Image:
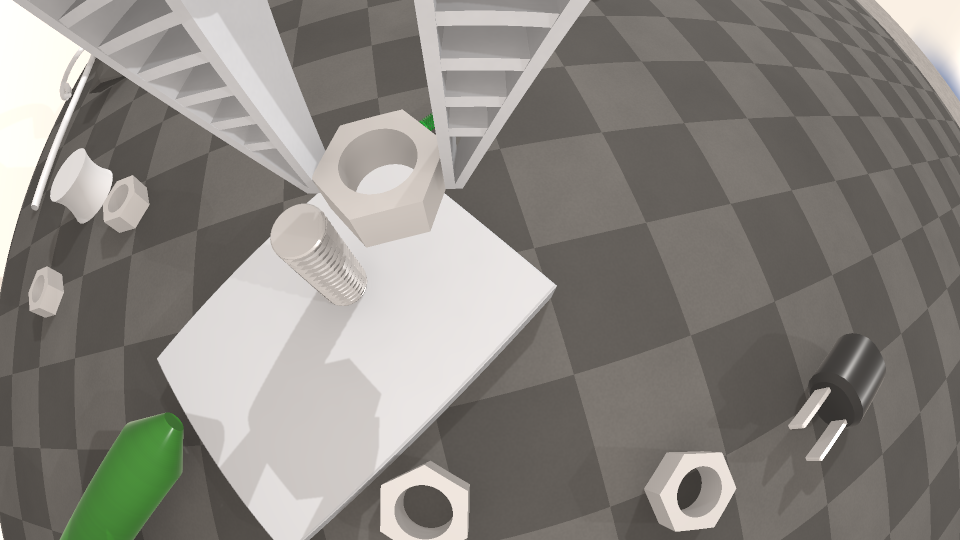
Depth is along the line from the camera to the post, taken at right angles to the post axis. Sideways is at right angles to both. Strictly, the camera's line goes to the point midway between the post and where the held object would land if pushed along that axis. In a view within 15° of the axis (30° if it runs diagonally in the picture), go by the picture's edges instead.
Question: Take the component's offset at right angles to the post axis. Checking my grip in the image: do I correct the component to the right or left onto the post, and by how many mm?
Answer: Left, 17.8 mm
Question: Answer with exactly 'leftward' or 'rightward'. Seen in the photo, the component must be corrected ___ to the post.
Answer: leftward
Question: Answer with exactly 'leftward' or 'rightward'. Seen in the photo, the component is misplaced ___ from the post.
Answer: rightward
